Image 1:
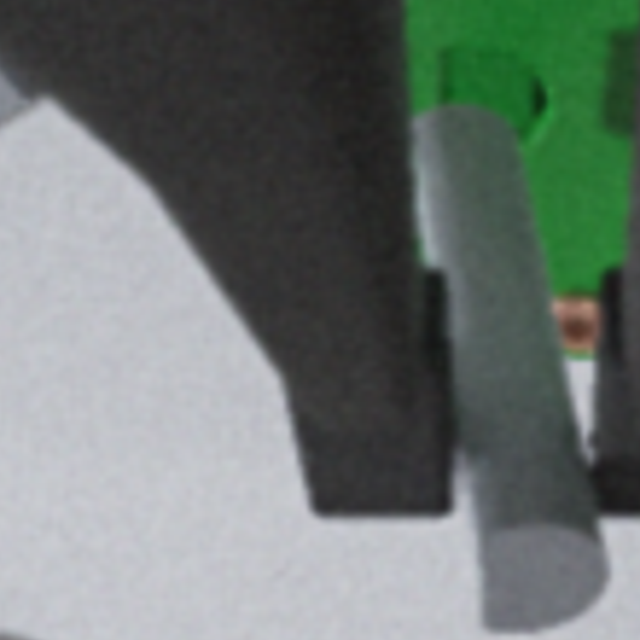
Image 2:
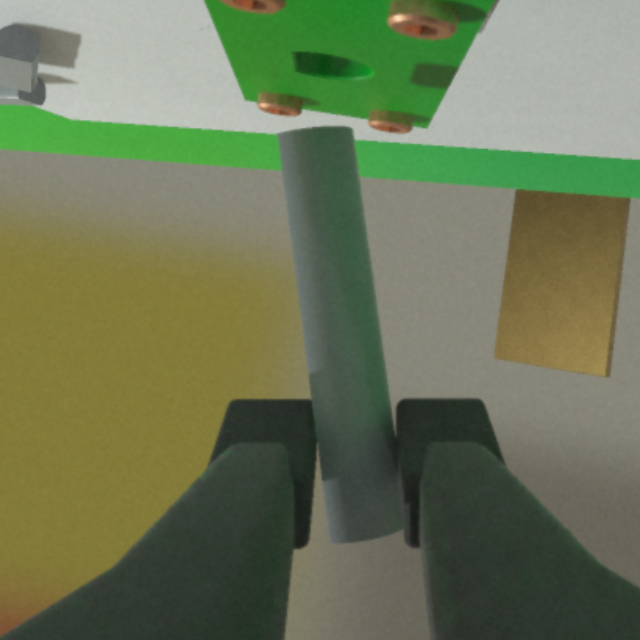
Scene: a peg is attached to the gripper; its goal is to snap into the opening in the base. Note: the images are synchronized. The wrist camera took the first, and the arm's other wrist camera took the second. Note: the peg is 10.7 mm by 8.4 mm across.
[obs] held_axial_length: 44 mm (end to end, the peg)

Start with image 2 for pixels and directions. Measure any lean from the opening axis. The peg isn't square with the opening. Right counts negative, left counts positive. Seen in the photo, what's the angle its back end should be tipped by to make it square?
17°
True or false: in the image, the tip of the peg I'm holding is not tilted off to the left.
False
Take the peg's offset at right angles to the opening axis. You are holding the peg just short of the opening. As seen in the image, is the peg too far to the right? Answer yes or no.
No
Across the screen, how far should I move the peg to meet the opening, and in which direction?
0.7 mm to the right
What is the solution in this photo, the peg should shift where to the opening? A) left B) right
B
